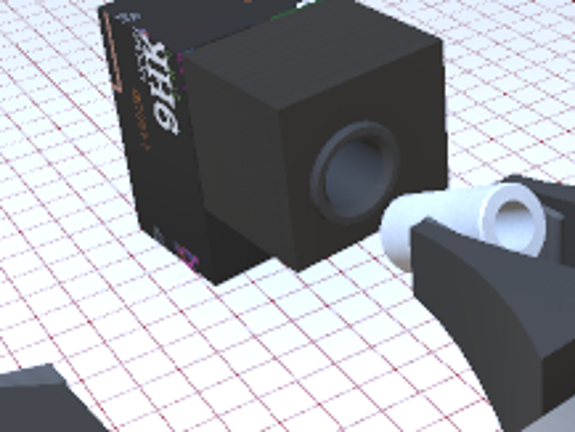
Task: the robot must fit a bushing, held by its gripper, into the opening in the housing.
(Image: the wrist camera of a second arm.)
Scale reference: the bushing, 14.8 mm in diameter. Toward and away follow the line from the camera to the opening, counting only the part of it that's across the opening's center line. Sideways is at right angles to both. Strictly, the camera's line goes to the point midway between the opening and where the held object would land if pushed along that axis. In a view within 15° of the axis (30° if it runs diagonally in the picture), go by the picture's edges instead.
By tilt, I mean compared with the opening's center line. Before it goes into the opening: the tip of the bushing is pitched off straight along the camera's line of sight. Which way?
Away from the lens

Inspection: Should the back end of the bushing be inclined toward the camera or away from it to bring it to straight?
The back end should be inclined 19° away from the camera.

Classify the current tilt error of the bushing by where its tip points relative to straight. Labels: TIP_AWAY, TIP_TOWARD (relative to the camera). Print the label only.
TIP_AWAY

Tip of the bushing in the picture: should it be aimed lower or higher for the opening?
higher

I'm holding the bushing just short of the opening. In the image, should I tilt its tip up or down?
Up

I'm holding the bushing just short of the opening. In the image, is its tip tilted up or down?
Down

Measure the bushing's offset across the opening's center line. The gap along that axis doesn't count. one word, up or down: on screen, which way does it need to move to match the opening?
up

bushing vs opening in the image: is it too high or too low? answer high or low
low

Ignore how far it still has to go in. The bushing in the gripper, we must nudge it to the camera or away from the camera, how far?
Away from the camera, 4.2 mm.

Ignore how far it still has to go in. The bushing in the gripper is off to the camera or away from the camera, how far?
To the camera, 4.2 mm.
